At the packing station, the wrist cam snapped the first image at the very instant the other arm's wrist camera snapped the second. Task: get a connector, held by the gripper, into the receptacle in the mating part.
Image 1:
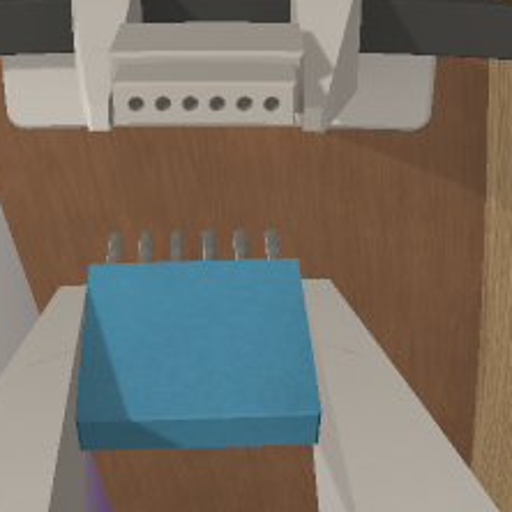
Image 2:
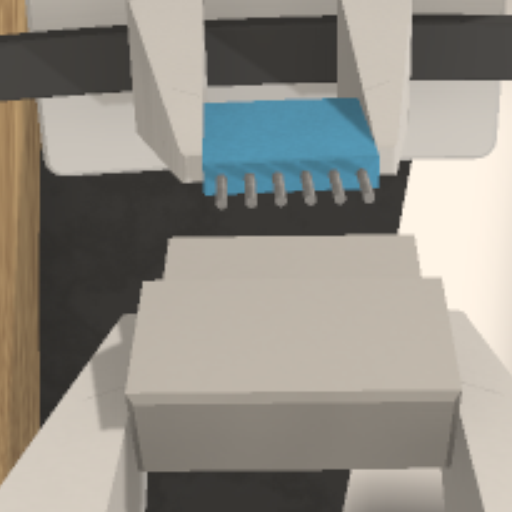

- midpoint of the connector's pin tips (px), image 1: (193, 234)
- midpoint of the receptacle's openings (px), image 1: (204, 104)
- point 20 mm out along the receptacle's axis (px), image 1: (197, 167)
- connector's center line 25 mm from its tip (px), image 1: (197, 395)
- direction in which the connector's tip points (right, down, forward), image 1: [-0.03, -0.70, 0.71]
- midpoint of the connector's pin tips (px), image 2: (295, 200)
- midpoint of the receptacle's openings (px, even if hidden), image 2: (292, 258)
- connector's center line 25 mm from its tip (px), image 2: (283, 125)
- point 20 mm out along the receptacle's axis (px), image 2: (290, 153)
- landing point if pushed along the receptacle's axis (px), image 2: (297, 318)
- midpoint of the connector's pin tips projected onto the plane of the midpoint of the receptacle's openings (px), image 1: (201, 157)
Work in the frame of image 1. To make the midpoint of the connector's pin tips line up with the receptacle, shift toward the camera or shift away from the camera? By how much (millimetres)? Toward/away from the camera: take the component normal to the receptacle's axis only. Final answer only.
toward, 8 mm
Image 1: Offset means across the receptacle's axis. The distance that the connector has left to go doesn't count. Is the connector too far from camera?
Yes
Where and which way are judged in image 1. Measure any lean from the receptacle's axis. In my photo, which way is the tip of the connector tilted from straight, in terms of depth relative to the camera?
Toward the camera
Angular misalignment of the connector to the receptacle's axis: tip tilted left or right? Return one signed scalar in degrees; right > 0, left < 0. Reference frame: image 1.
-5
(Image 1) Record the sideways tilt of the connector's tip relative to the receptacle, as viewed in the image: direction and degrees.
Left, 5°
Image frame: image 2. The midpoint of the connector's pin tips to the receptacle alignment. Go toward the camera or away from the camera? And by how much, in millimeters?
toward, 8 mm
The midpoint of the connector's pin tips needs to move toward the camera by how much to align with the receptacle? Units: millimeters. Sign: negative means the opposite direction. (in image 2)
8
